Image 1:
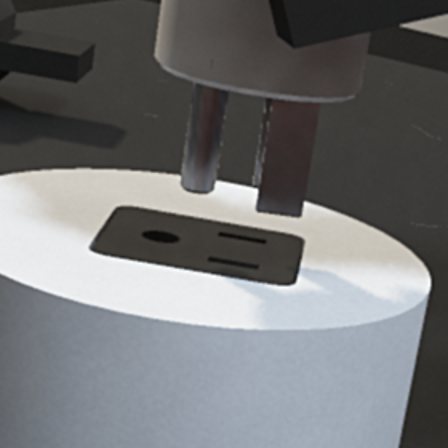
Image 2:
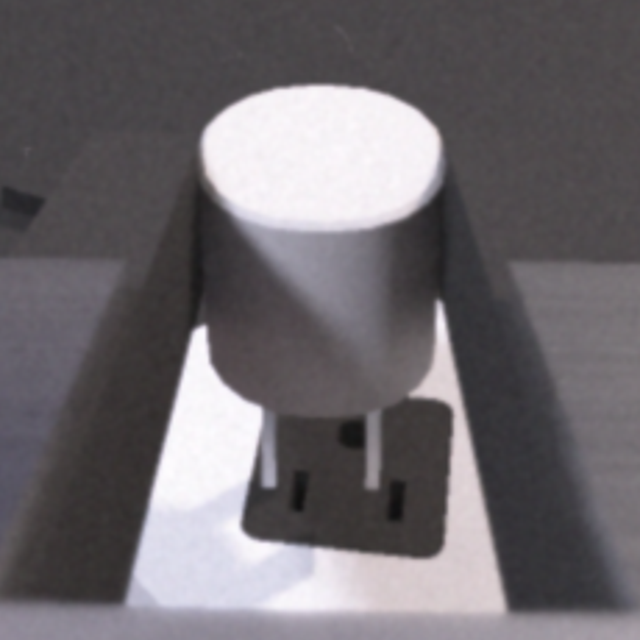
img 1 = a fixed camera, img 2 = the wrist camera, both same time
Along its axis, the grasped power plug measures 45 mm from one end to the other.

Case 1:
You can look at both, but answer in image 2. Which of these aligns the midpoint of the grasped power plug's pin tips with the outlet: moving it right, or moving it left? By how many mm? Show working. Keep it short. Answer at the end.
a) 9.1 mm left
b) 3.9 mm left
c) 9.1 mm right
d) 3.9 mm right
Bottom at [321, 440], outlet at [351, 466]
Gap along the axis ≈ 8.7 mm
Pushed straight in, it lands at [321, 488]
Its miss has a component of 29.6 px left
Scale that way ≈ 7.6 px/mm
Offset = 29.6 / 7.6 = 3.9 mm
Final answer: d
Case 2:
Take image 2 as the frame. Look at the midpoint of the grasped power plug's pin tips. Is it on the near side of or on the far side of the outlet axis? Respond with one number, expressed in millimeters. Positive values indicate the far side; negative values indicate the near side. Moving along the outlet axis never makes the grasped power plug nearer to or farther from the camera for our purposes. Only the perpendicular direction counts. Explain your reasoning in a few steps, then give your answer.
Image 2: bottom at [321, 440], outlet at [351, 466]
Image 1: bottom at [239, 196], outlet at [202, 243]
Let g be the gap along the axis, d the offset away from image 2's camera, and s the offset to the right in image 2
s ≈ -3.9 mm
In image 2 it looks 3.1 mm out along the axis: 0.69 g + 0.72 d + 0.01 s = 3.1
In image 1 it looks 7.2 mm out along the axis: 0.96 g - 0.01 d + 0.29 s = 7.2
Solving: g = 8.6 mm, d = -3.9 mm
Final answer: -3.9
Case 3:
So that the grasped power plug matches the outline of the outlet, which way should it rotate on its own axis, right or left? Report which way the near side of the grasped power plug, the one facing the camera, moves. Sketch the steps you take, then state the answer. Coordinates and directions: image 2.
Across its bottom, its midline runs from [265, 439] to [376, 441]
Matched to the outlet, that would run from [266, 435] to [376, 446]
So it's rolled about 7° right
Final answer: Left
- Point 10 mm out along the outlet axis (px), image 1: [211, 176]
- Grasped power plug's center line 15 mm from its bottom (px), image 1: [255, 89]
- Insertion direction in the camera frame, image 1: [-0.18, 0.93, 0.33]
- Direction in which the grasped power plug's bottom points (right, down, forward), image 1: [-0.18, 0.93, 0.33]
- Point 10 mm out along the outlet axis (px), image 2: [351, 411]
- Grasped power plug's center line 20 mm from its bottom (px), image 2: [320, 320]
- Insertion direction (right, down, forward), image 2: [0.02, 0.85, 0.52]
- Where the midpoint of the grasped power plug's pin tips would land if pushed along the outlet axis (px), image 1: [230, 256]
